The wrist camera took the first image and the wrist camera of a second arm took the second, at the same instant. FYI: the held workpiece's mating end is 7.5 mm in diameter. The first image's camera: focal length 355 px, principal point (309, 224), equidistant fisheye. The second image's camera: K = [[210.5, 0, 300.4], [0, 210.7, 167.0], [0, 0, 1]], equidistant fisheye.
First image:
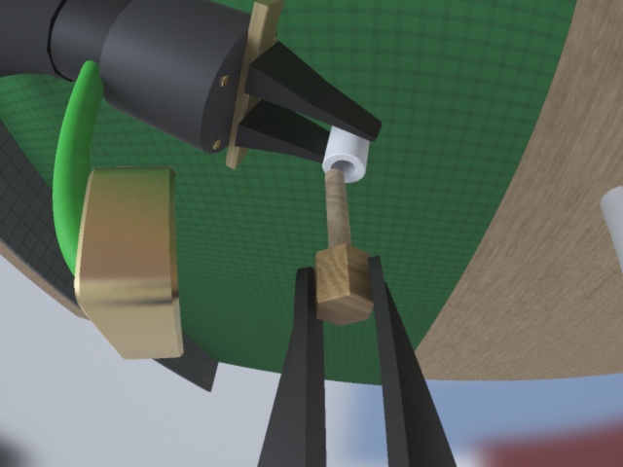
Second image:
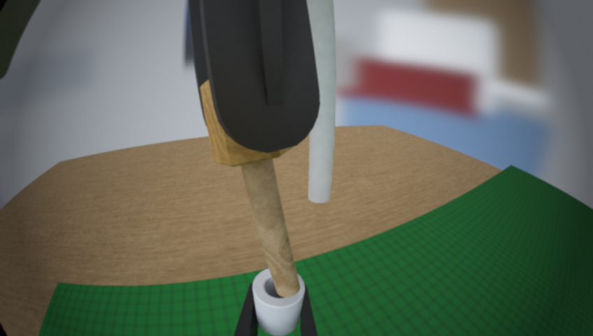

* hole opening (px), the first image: (343, 169)
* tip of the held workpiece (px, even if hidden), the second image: (288, 289)
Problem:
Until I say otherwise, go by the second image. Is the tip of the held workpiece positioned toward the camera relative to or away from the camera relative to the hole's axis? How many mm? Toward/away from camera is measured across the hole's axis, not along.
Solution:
toward, 3 mm
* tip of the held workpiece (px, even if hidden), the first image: (334, 175)
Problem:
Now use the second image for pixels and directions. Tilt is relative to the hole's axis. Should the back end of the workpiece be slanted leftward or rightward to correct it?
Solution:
It should be slanted rightward.
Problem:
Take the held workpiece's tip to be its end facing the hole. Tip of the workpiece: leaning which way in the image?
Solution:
Right
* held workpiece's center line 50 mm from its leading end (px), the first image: (342, 280)
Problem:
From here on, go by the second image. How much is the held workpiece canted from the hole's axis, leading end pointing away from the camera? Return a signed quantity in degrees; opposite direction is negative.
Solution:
-8
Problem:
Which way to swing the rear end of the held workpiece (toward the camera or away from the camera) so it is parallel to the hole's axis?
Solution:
toward
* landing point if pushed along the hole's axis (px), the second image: (288, 292)
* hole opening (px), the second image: (278, 285)
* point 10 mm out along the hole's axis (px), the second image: (279, 267)
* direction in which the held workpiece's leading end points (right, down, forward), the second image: [0.15, 0.95, 0.27]
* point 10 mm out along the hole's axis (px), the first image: (340, 188)
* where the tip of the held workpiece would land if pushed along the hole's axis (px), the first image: (335, 171)
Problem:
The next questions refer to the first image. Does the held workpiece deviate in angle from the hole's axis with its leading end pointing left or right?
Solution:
left
